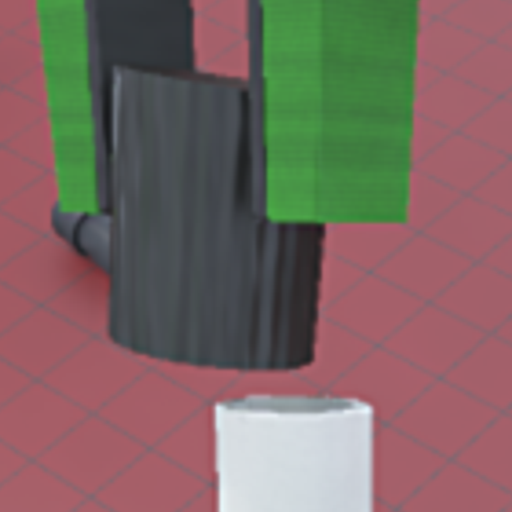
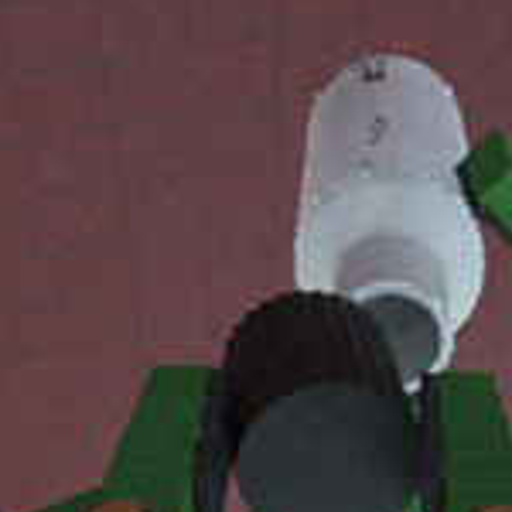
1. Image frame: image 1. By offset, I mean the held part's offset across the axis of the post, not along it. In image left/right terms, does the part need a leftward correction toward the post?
No
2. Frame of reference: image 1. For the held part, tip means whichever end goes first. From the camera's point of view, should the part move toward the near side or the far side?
Toward the near side.
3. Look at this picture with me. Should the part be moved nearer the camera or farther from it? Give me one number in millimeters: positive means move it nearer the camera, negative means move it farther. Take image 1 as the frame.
+6.9 mm
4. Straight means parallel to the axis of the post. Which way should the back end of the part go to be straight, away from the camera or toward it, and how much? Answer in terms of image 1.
Away from the camera, 6 degrees.
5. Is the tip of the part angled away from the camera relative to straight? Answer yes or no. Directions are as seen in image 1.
yes
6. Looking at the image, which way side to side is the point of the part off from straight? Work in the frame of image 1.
Left
